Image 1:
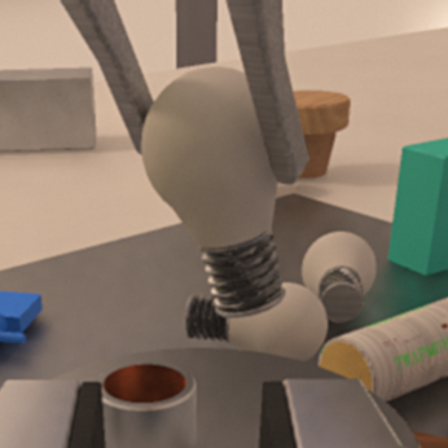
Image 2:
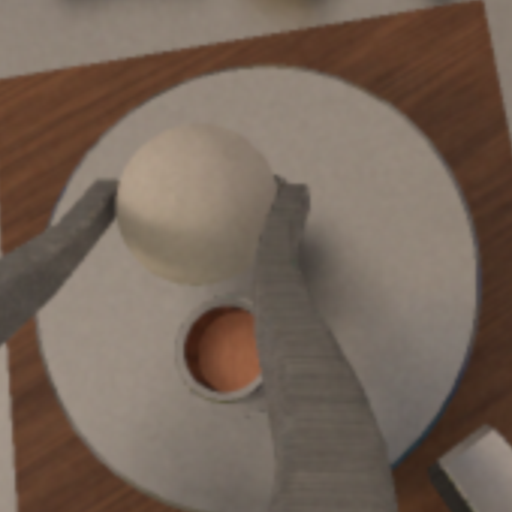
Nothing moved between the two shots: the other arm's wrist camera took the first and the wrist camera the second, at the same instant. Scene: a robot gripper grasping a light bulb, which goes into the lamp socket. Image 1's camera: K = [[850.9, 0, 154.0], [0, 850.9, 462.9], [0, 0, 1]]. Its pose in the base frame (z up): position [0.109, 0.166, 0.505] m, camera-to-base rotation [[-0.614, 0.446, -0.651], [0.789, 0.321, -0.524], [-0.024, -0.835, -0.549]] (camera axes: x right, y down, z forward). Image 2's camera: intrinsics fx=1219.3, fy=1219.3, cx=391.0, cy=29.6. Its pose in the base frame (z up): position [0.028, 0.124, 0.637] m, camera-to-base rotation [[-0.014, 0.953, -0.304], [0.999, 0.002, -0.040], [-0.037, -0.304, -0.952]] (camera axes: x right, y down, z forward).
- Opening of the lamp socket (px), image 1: (144, 382)
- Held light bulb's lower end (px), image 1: (250, 303)
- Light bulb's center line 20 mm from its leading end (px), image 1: (222, 182)
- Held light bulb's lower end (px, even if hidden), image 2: (265, 211)
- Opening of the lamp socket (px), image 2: (225, 348)
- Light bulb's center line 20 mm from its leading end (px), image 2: (214, 205)
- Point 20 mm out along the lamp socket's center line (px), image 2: (201, 340)
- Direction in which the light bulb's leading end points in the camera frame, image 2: [0.26, 0.18, 0.95]
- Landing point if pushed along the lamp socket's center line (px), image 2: (272, 219)
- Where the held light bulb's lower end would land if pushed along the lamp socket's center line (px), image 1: (248, 347)
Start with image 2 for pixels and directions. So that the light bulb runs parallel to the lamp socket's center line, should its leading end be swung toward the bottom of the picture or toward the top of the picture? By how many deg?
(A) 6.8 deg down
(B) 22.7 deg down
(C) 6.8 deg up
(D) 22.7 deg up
A
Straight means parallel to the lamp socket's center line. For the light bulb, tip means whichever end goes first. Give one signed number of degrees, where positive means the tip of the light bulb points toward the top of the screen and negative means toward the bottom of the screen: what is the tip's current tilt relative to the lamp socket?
6.8
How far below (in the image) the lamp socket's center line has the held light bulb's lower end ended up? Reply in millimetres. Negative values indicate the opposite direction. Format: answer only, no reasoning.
-20.0
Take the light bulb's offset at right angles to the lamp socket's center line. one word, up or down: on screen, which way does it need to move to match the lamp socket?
down
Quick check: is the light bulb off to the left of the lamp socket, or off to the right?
It's off to the right.
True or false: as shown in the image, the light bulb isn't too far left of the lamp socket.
True
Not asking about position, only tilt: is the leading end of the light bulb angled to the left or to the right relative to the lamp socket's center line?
Right
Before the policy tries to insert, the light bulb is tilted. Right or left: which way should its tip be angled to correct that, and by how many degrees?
Left, 12.8 degrees
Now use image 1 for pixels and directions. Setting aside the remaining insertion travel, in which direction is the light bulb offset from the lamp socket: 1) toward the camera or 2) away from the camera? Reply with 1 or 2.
2
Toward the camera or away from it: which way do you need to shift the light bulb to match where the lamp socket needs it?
Toward
